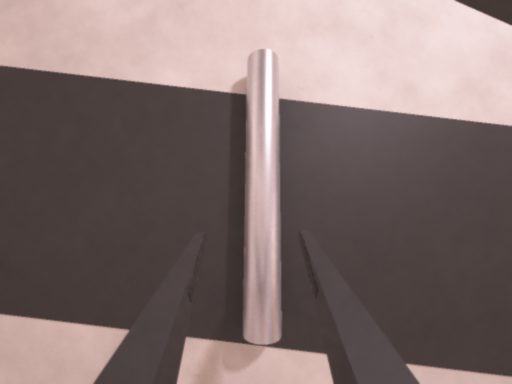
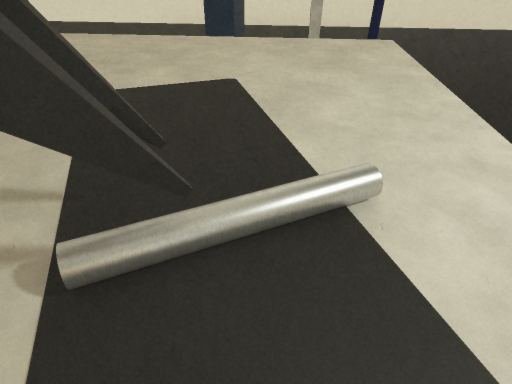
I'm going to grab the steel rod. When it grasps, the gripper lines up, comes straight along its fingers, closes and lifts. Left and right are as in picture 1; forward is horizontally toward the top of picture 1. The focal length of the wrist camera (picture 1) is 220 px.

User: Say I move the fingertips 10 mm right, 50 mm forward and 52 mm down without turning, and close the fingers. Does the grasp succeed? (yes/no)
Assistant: yes

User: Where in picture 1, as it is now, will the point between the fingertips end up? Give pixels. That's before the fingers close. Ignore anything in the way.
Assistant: [265, 172]

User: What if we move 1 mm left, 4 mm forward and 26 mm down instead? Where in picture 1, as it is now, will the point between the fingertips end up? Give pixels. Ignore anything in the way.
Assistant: [250, 227]

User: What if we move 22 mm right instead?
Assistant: [290, 234]
